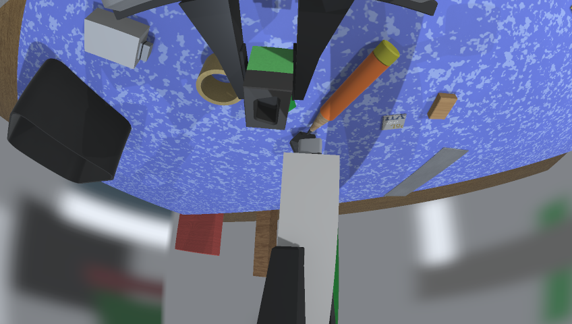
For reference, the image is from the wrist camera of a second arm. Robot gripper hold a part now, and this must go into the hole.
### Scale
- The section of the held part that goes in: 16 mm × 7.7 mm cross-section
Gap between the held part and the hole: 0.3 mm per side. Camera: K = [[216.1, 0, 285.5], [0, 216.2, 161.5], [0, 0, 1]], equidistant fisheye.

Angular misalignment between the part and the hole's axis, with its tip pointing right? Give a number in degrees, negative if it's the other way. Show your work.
Tip at [309, 144]
30 mm back along its center line: [305, 230]
If it were straight, that would be at [308, 230]
The difference has a component of 1.5 px left
At about 3.07 px/mm, that's 1.5 / 3.07 = 0.5 mm
Its rear end leans asin(0.5 / 30) = 1° that way, so its tip points right
Answer: 1

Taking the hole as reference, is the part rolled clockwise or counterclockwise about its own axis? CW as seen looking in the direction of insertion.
Counterclockwise

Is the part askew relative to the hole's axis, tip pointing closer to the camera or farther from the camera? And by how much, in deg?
10° closer

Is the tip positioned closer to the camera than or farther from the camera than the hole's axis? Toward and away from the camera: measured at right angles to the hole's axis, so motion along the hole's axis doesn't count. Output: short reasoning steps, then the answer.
Tip at [309, 144], hole at [266, 111]
Gap along the axis ≈ 12.5 mm
Pushed straight in, it lands at [308, 116]
Its miss has a component of 3.3 px farther from the camera
Scale that way ≈ 1.56 px/mm
Offset = 3.3 / 1.56 = 2.1 mm
Answer: Farther
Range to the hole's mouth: 8.3 cm
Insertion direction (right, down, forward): [0.04, -0.91, 0.41]
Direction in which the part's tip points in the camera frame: [0.06, -0.97, 0.24]
